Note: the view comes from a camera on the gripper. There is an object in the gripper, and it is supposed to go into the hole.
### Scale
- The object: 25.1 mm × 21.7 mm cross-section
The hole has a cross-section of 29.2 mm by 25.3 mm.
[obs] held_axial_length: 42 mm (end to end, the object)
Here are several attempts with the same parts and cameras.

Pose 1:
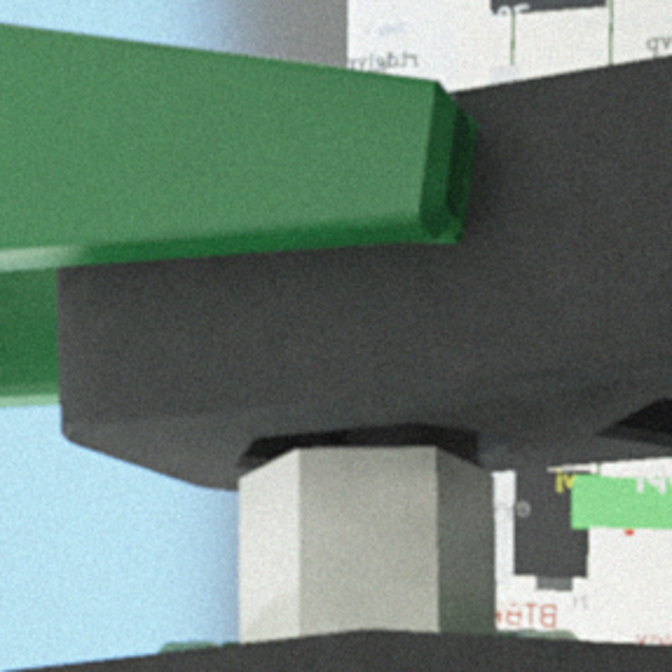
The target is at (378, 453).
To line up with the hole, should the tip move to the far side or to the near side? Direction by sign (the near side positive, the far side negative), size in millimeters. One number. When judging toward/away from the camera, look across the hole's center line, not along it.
-2

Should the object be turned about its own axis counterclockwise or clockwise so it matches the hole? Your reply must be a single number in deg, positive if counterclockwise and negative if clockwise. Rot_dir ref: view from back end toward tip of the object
17

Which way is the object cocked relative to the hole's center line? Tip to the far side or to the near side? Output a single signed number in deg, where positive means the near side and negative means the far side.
-5
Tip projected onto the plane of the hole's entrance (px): (366, 449)

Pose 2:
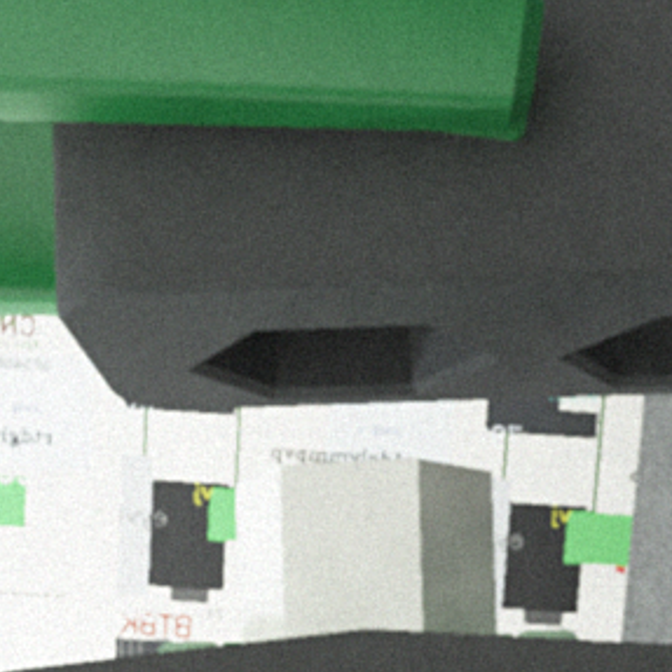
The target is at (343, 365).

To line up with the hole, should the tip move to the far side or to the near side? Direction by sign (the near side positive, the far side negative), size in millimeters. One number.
-4

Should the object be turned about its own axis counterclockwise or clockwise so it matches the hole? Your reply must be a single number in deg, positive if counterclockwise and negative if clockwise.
-7

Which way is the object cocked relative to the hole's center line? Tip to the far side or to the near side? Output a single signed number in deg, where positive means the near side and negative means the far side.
2
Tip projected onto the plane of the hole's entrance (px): (358, 355)

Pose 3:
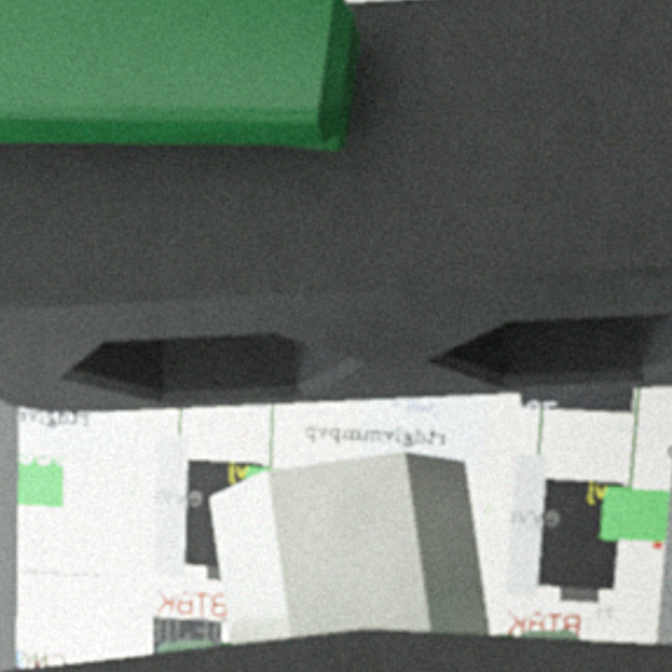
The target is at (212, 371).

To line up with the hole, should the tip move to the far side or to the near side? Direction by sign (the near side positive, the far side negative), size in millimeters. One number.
-5

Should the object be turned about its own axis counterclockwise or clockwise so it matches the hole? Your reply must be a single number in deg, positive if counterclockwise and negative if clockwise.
3

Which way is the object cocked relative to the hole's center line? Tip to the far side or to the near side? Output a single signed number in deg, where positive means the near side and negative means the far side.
0
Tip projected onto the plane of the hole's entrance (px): (334, 355)

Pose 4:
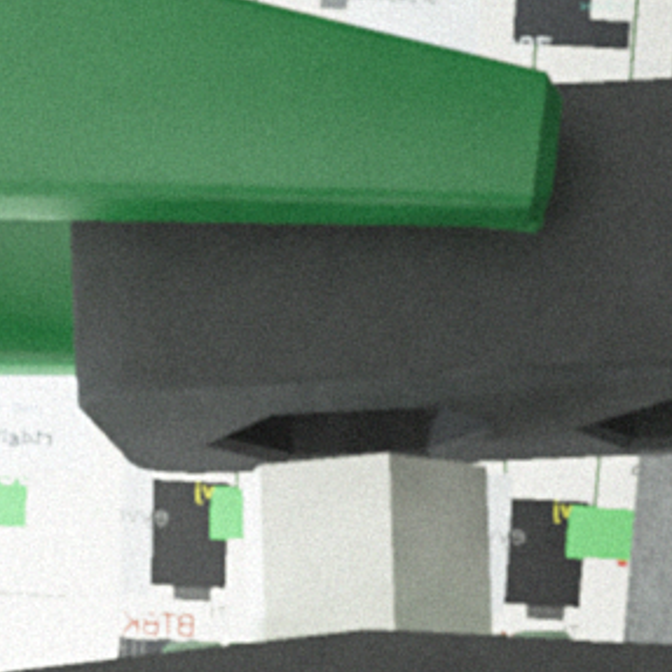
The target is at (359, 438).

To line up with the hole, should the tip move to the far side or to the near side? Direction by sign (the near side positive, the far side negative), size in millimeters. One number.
-4

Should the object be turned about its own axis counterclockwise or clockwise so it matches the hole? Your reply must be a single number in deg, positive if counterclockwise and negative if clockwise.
-19

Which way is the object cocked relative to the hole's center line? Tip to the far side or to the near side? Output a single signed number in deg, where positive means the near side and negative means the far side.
0
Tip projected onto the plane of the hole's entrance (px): (360, 430)

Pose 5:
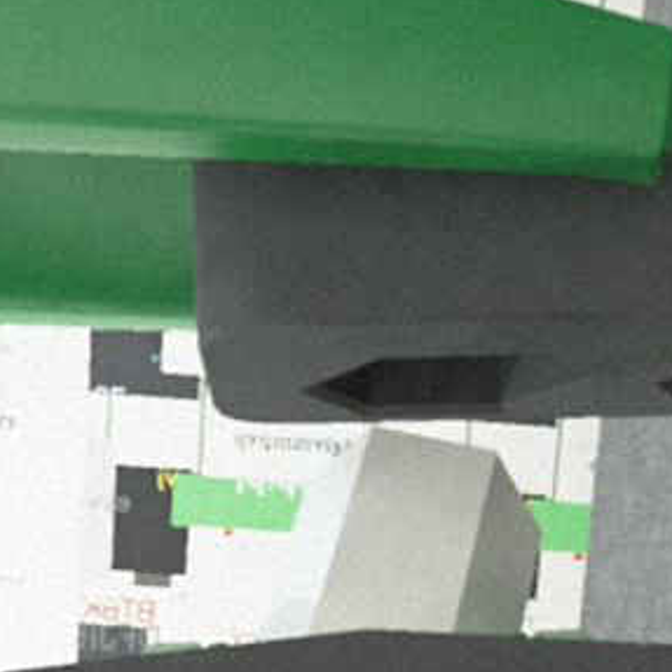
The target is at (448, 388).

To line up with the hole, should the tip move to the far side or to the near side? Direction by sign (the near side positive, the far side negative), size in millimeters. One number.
1

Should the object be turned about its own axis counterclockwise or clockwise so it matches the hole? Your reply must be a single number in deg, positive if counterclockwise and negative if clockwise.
-3

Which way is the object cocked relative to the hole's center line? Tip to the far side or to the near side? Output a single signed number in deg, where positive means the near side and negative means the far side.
-33
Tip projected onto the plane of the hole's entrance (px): (420, 392)

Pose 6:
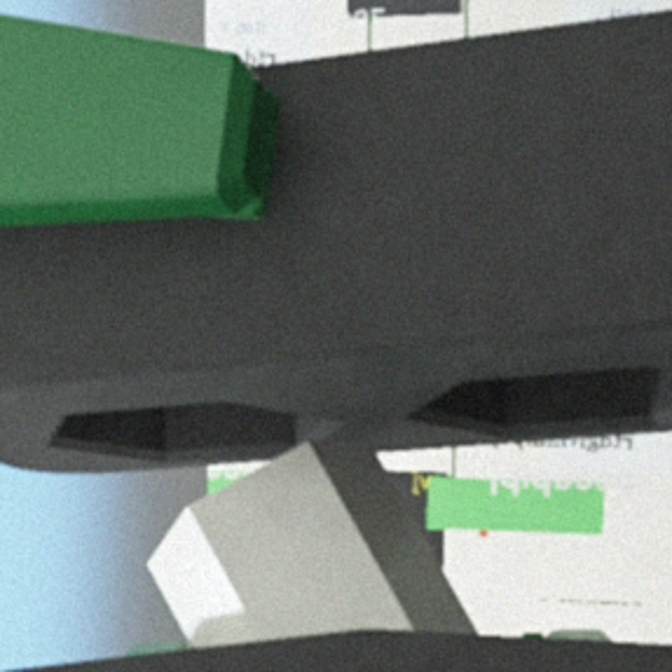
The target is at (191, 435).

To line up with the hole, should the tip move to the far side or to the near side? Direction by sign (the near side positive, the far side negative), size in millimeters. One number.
-1

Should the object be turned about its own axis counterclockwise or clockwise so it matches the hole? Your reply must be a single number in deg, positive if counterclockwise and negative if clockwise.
12

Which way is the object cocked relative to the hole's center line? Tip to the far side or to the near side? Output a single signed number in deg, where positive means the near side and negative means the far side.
-9
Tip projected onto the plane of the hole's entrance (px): (257, 432)
